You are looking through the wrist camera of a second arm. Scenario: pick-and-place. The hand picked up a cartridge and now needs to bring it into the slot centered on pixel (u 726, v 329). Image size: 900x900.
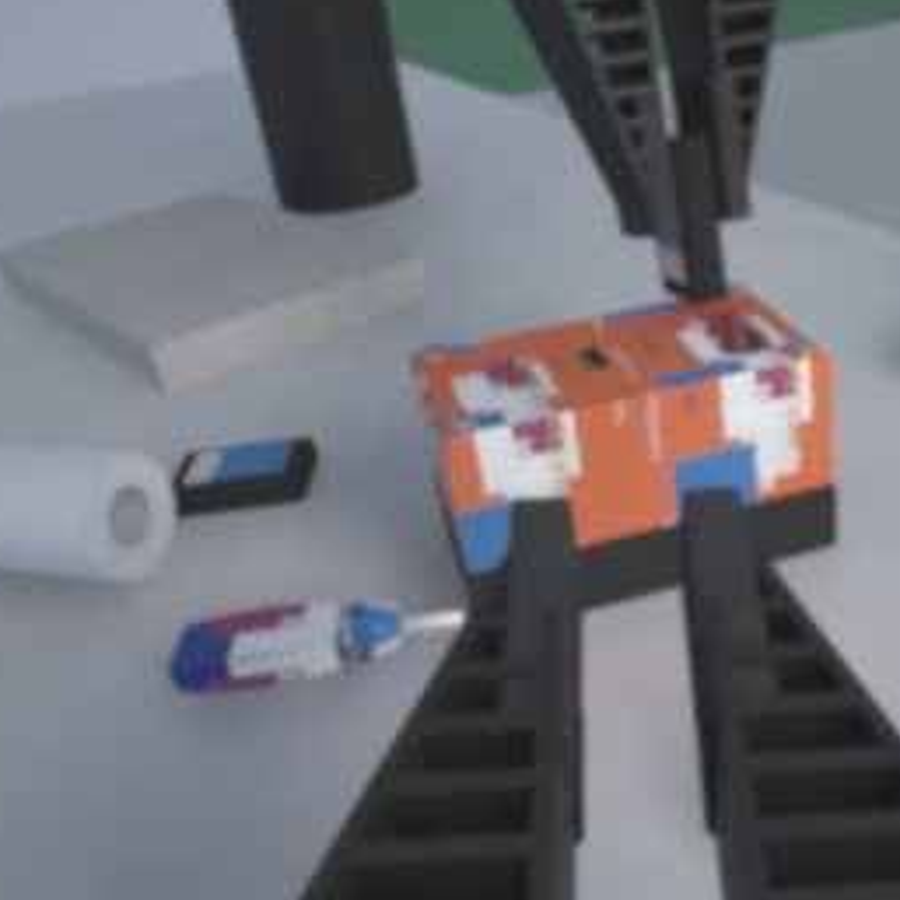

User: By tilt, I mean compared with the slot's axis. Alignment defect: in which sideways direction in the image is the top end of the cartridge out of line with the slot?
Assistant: Left
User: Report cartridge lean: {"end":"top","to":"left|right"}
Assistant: {"end":"top","to":"left"}
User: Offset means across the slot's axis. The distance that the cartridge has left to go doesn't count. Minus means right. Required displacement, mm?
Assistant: -7 mm
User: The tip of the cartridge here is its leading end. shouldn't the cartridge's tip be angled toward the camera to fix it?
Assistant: no
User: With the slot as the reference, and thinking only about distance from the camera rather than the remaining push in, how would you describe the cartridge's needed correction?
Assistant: Closer to the camera
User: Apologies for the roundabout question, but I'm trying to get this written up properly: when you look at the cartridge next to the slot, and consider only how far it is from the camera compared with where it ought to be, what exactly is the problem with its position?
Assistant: It's too far from the camera
